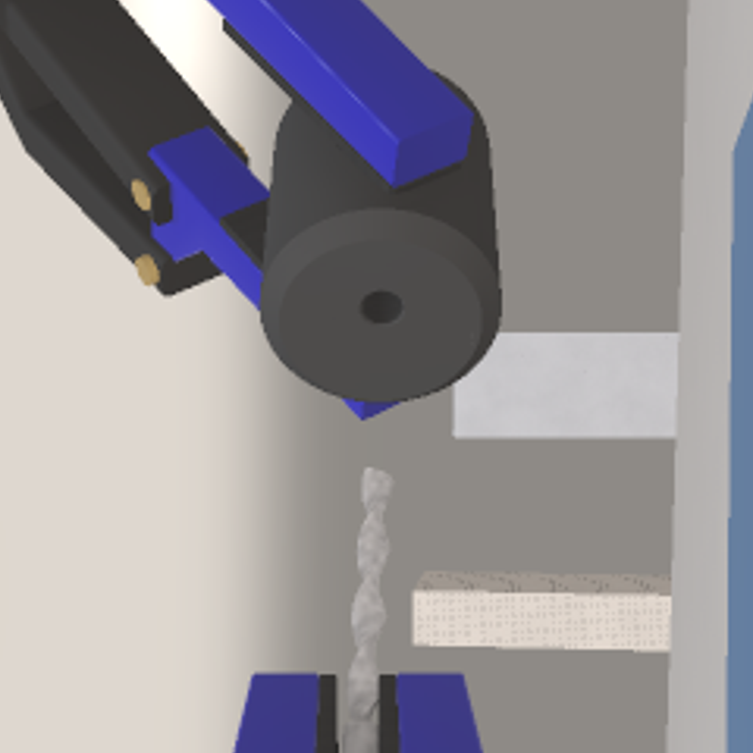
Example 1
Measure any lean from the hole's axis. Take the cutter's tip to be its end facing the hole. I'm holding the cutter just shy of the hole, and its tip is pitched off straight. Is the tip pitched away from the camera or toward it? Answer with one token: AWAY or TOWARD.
TOWARD
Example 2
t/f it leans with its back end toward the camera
false
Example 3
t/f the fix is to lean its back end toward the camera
true
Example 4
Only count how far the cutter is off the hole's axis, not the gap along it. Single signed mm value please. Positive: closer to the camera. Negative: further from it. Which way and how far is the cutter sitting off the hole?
-6
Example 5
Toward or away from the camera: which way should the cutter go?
Toward the camera
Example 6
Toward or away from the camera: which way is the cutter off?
Away from the camera
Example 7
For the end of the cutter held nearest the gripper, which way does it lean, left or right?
left
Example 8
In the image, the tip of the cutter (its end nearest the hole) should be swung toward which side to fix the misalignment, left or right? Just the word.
left
